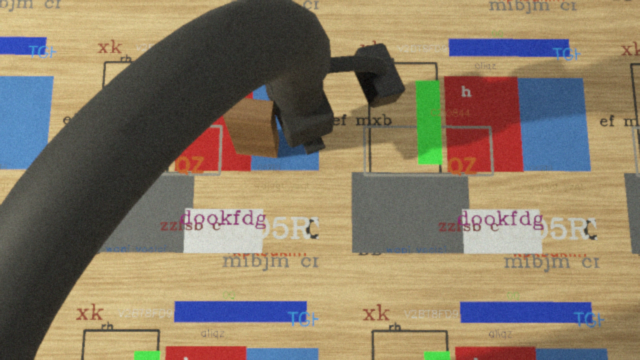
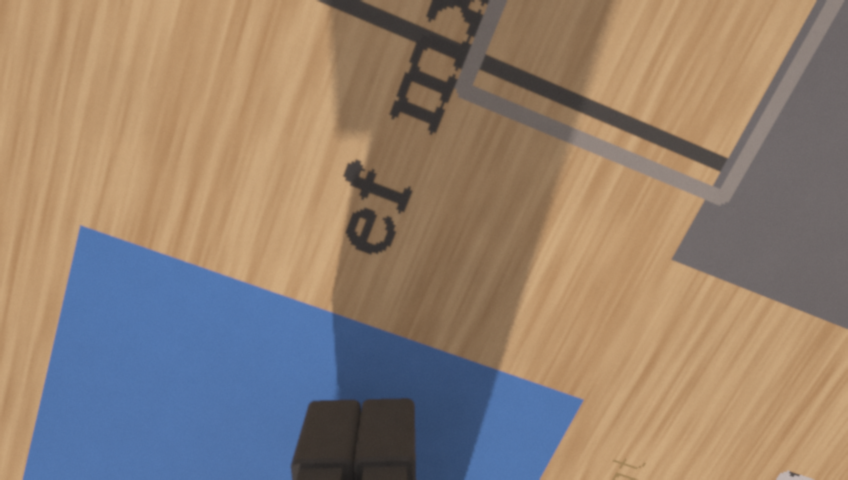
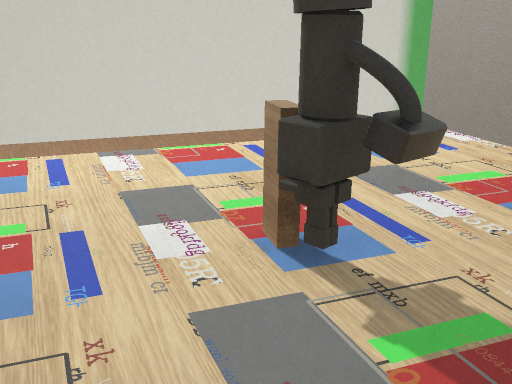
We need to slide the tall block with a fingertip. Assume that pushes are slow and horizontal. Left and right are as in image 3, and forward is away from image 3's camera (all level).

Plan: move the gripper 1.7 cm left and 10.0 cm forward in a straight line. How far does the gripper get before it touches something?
About 0.1 cm
